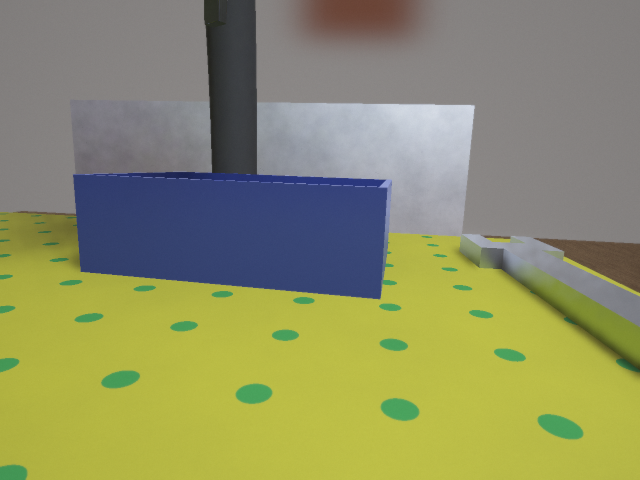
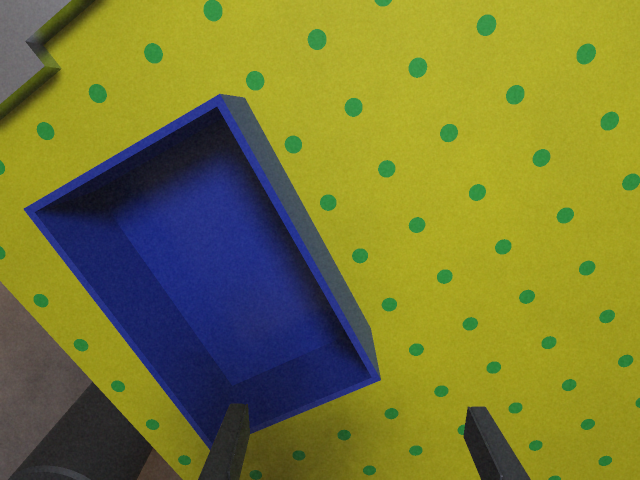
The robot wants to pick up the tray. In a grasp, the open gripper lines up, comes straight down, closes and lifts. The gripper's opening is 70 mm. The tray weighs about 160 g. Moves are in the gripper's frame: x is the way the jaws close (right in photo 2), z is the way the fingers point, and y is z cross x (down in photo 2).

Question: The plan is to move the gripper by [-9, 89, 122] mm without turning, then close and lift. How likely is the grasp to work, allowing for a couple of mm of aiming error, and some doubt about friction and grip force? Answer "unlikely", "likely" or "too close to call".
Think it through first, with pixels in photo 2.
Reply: Open fingertips: [277, 389] and [377, 391]
Their height above the table: 18 mm
Way in: a finger hits the tray at [268, 424].
Answer: unlikely

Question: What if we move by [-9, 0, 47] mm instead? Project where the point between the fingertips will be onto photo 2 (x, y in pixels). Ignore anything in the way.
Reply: [329, 339]

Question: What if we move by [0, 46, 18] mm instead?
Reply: [350, 478]

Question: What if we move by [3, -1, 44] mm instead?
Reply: [356, 340]

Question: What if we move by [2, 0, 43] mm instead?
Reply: [353, 343]

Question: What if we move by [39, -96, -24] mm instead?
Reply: [592, 105]

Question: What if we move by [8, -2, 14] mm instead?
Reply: [375, 388]
